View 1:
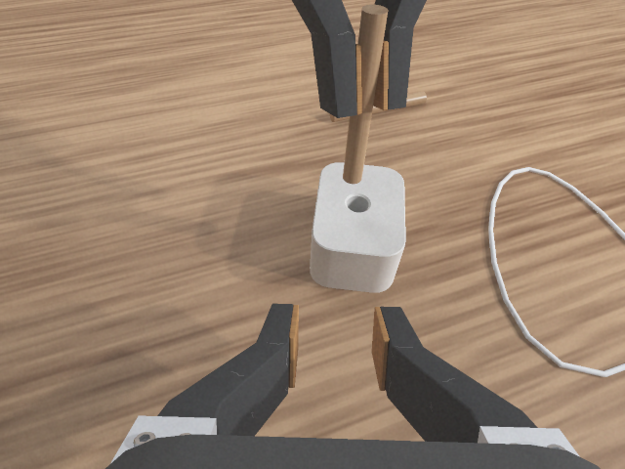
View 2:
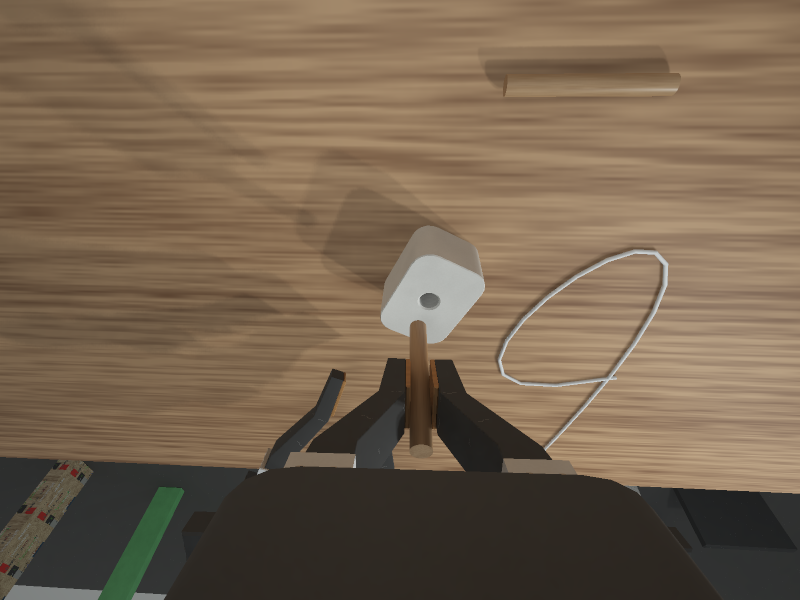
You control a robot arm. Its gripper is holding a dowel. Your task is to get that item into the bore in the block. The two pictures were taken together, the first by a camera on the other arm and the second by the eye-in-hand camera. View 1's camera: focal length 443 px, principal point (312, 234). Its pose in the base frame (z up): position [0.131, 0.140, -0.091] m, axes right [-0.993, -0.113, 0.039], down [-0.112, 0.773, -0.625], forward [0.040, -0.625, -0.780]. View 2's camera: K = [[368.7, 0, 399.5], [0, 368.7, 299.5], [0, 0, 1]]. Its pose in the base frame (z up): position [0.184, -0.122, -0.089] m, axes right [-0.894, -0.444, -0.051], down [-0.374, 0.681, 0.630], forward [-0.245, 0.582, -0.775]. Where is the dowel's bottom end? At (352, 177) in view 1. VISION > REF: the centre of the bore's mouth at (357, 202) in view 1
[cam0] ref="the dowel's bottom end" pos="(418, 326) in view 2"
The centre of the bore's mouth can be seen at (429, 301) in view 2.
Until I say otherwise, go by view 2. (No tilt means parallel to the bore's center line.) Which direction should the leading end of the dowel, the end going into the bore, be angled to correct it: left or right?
right
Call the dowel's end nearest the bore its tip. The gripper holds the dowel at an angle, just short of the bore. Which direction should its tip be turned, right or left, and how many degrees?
Right, 2 degrees
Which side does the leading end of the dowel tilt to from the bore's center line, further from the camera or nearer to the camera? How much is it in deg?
Further, 4°
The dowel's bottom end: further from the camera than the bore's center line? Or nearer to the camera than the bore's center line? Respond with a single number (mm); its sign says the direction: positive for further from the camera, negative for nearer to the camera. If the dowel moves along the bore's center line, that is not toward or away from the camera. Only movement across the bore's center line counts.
0.9
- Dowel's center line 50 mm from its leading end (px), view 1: (366, 71)
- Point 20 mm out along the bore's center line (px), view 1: (363, 172)
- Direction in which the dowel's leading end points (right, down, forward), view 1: [-0.04, 0.68, 0.73]
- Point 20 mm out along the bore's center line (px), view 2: (429, 326)
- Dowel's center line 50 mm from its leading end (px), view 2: (420, 403)
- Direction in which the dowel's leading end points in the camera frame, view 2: [0.02, -0.57, 0.82]
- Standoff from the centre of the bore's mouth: 19.6 mm
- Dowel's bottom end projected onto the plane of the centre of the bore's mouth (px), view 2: (418, 302)
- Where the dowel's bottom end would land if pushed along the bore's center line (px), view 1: (347, 207)
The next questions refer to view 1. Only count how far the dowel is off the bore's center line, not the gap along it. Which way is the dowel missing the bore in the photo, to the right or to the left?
It's missing it to the left.
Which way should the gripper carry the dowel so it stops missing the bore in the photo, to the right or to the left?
It should carry it to the right.
